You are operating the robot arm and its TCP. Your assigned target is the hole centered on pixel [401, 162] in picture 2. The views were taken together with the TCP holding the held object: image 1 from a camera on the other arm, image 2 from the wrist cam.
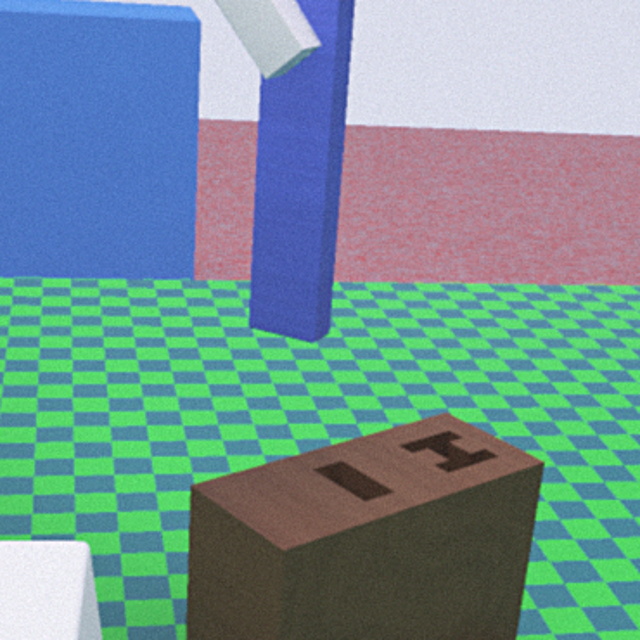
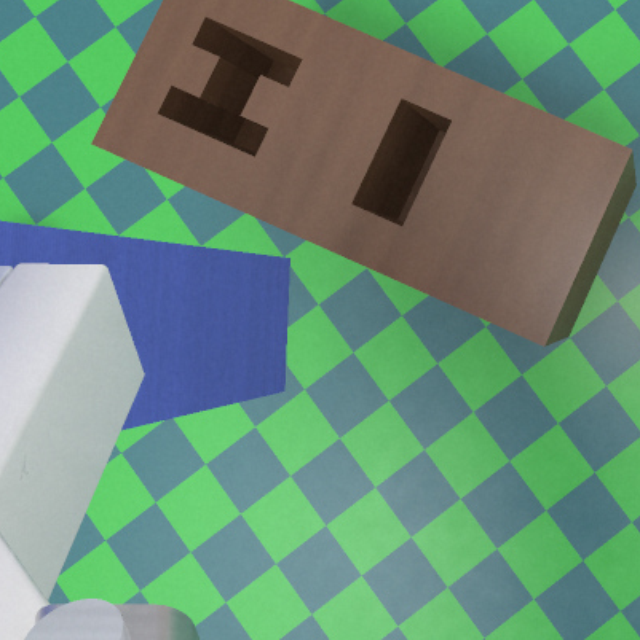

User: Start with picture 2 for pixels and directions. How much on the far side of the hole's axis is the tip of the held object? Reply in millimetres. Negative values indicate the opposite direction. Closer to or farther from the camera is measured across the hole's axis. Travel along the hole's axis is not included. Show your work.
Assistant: Picture 2: tip at (259, 324), hole at (401, 162)
Picture 1: tip at (288, 332), hole at (353, 480)
Let g be the gap along the axis, d the offset away from picture 2's camera, and s the offset downward in picture 2
s ≈ 27.5 mm
In picture 2 it looks 5.0 mm out along the axis: 0.26 g + 0.92 d - 0.29 s = 5.0
In picture 1 it looks 33.7 mm out along the axis: 0.89 g + 0.36 d + 0.26 s = 33.7
Solving: g = 27.2 mm, d = 6.4 mm
Answer: +6.4
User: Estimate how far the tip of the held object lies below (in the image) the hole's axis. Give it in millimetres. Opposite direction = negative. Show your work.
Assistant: Tip at (259, 324), hole at (401, 162)
Gap along the axis ≈ 26.9 mm
Pushed straight in, it lands at (319, 321)
Its miss has a component of 172.9 px down in the image
Scale that way ≈ 6.28 px/mm
Offset = 172.9 / 6.28 = 27.5 mm
Answer: +27.5
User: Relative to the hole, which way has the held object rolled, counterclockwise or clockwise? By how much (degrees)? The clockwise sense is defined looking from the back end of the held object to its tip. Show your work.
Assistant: Across its tip, its midline runs from (256, 386) to (262, 262)
Matched to the hole, that would run from (232, 381) to (286, 267)
So it's rolled about 24° counterclockwise
Answer: 24° counterclockwise
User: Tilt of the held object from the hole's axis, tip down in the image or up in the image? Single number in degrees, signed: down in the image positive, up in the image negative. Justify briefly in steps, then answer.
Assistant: Tip at (259, 324)
30 mm back along its center line: (160, 329)
If it were straight, that would be at (160, 329)
The difference has a component of 0.0 px down in the image
At about 9.52 px/mm, that's 0.0 / 9.52 = 0.0 mm
Its back end leans asin(0.0 / 30) = 0° that way
Answer: 0
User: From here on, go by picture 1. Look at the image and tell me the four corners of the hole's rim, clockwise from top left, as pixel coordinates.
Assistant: (312, 469), (342, 460), (395, 491), (365, 501)
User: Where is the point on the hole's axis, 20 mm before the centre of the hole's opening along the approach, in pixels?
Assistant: (360, 400)
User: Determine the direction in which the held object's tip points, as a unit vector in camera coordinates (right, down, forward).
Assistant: [-0.08, 0.90, 0.42]
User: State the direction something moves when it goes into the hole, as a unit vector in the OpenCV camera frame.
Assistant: [-0.08, 0.90, 0.42]
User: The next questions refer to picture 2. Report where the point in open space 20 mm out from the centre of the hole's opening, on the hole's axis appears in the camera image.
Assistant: (370, 144)
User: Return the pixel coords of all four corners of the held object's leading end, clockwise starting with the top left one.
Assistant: (237, 262), (287, 262), (282, 386), (231, 386)
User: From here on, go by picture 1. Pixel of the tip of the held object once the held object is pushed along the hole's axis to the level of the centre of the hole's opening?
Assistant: (282, 434)
